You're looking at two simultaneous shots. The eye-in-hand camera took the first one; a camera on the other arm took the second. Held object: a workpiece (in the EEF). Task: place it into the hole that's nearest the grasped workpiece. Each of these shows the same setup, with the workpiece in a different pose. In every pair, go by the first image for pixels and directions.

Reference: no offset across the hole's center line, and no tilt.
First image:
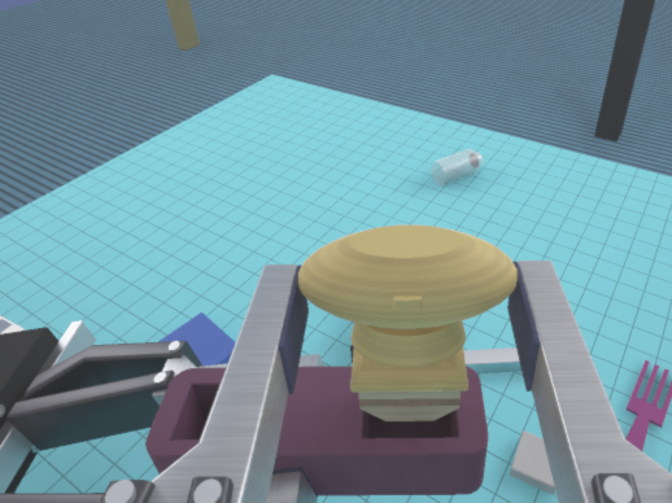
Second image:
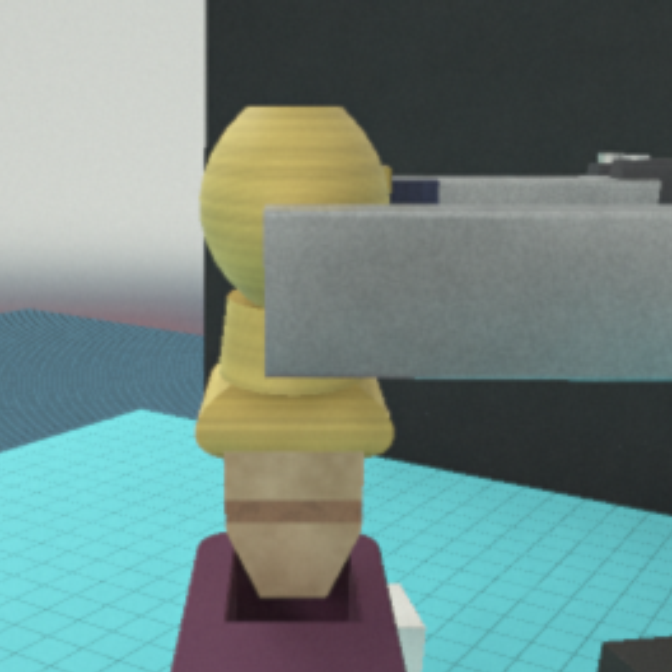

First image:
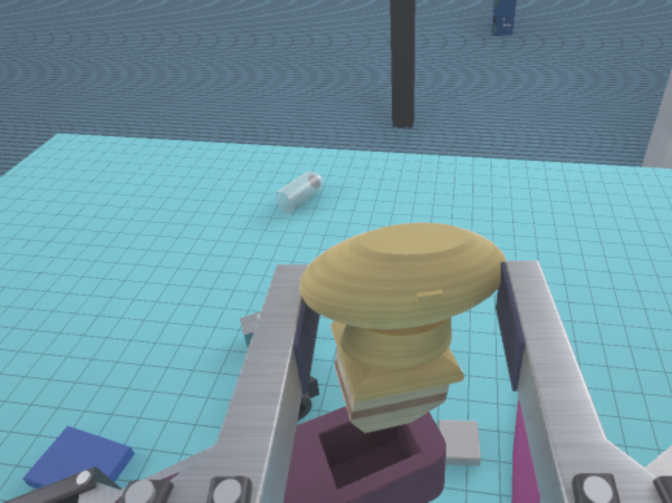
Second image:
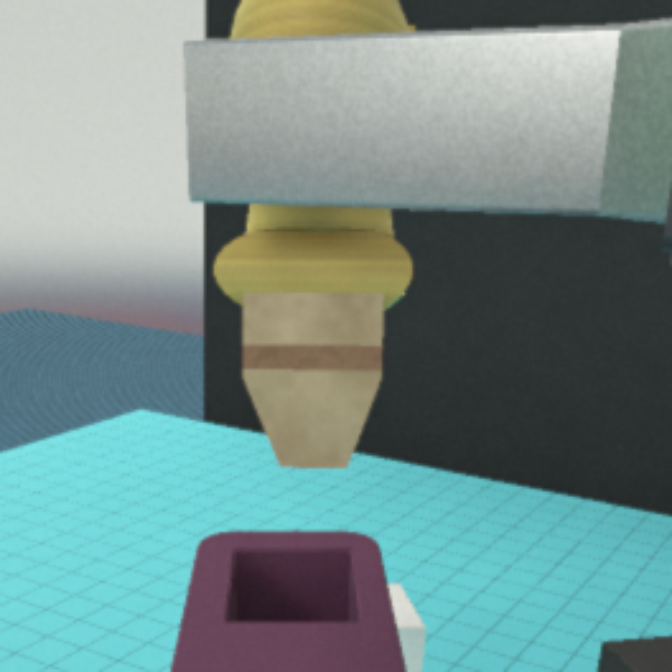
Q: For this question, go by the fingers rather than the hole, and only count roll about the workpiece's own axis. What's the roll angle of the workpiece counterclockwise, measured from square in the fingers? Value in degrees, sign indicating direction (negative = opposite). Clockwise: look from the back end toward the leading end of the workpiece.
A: 19
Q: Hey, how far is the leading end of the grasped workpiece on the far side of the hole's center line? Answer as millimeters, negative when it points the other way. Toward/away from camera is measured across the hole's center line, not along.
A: -2.1
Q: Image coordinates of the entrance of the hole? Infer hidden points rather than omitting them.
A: [368, 443]

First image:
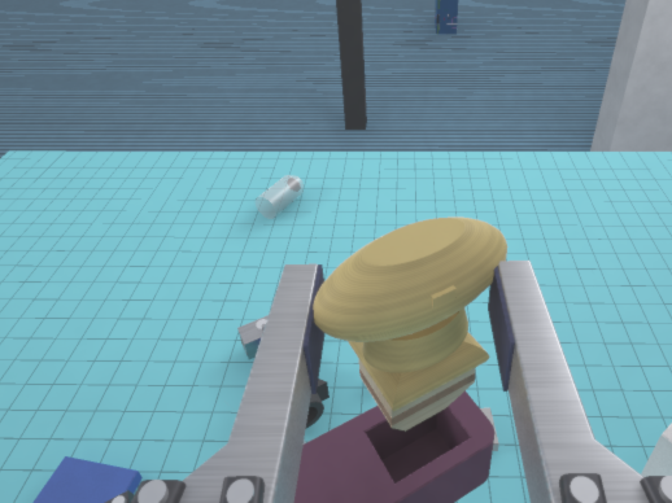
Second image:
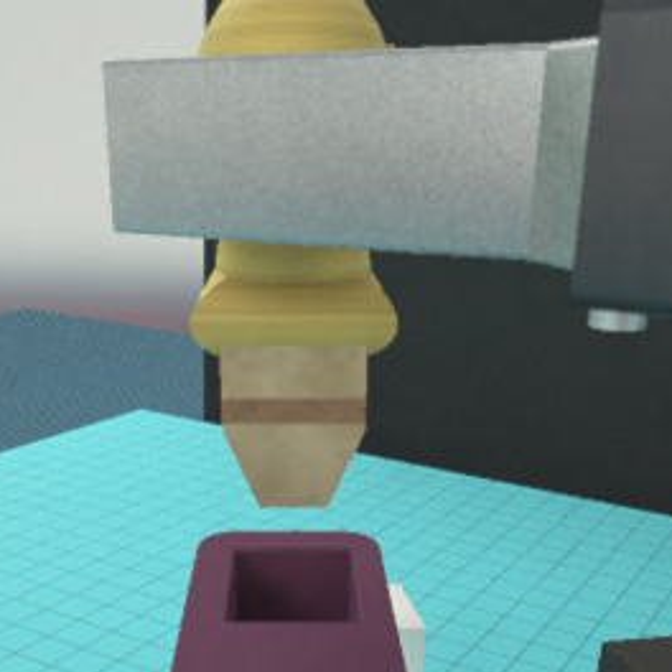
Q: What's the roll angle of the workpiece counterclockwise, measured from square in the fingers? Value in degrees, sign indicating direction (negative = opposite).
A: 31
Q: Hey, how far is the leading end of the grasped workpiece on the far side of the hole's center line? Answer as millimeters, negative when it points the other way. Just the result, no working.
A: 0.0
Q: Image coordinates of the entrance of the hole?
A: [417, 434]

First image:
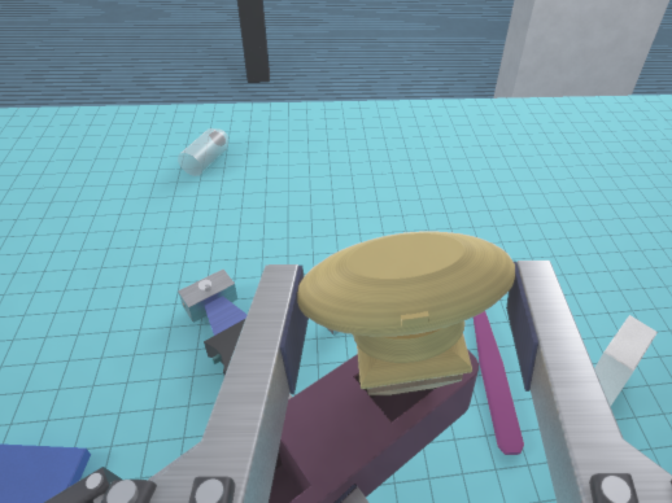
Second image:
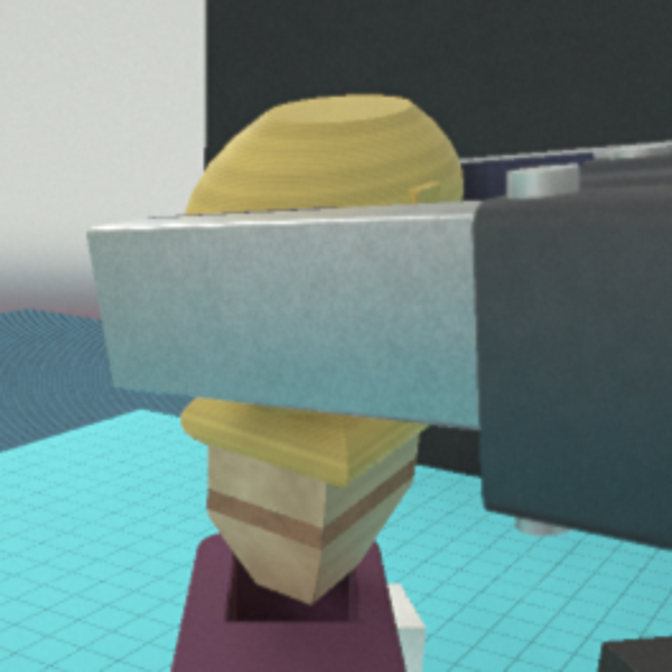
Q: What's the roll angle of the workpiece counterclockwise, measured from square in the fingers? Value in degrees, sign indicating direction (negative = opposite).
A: 8
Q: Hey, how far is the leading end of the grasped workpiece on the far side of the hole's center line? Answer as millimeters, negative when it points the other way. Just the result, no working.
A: -1.8
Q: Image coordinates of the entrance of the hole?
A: [406, 373]

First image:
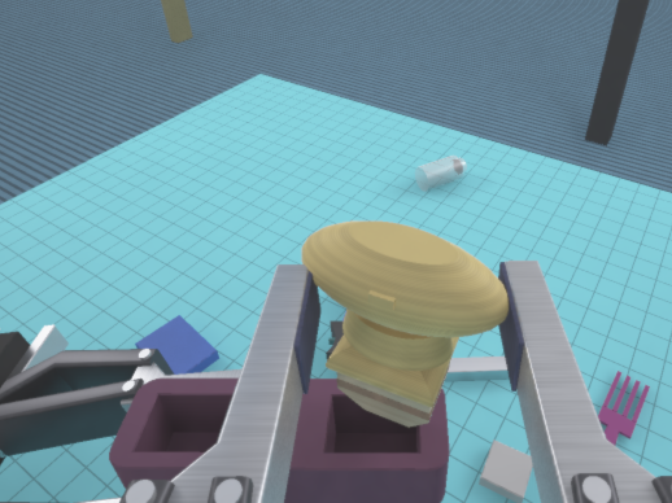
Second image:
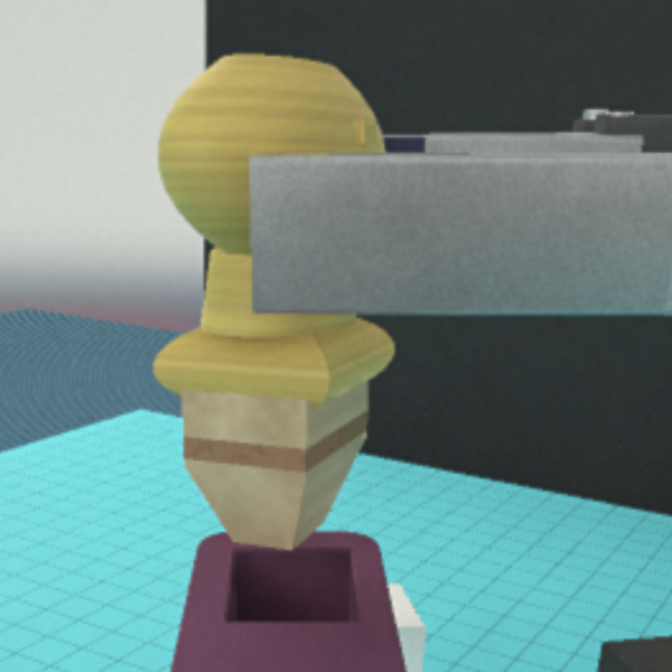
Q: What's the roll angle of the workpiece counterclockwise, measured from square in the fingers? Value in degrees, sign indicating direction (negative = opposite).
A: -22
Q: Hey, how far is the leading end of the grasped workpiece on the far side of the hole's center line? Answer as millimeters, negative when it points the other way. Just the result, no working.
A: 1.9
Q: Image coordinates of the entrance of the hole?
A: [373, 422]
